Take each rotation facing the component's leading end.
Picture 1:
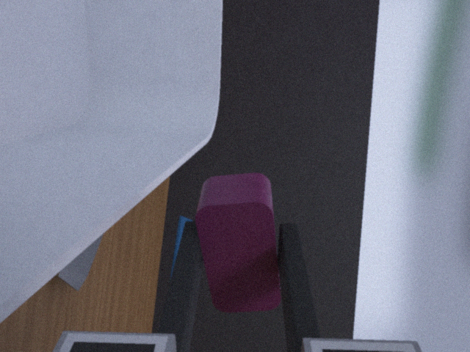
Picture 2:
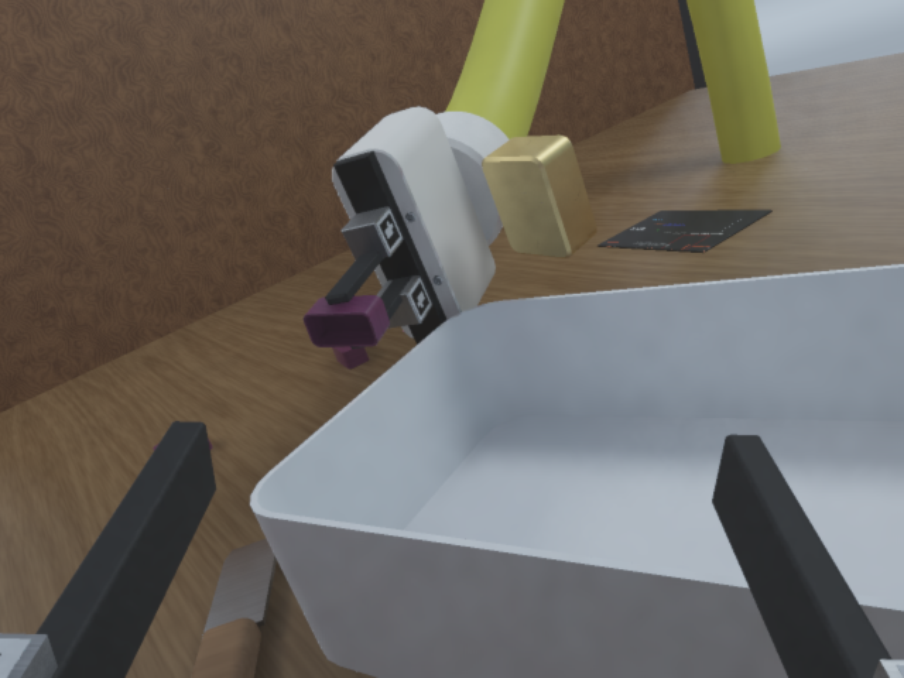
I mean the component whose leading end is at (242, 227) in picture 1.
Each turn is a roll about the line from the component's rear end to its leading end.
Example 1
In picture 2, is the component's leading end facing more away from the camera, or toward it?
toward
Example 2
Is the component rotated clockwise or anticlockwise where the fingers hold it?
clockwise
